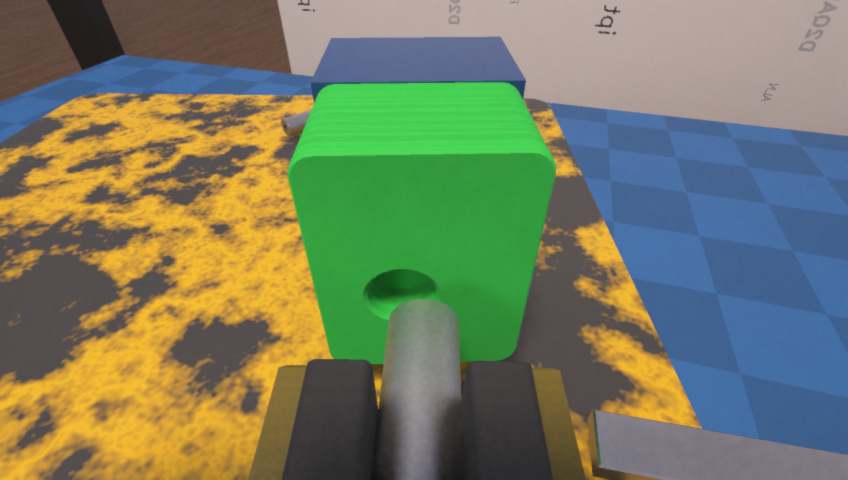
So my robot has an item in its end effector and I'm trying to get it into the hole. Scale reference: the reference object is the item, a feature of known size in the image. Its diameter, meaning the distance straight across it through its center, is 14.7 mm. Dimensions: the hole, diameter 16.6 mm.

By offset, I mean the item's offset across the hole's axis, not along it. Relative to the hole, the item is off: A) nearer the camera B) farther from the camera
A
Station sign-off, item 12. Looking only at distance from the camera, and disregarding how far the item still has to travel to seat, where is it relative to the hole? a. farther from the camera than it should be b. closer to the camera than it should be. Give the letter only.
b
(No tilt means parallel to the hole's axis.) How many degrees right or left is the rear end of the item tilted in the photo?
4° left.
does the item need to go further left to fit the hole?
yes
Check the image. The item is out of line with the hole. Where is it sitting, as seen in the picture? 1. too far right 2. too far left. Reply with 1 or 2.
1
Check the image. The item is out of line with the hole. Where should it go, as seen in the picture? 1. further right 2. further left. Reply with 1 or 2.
2
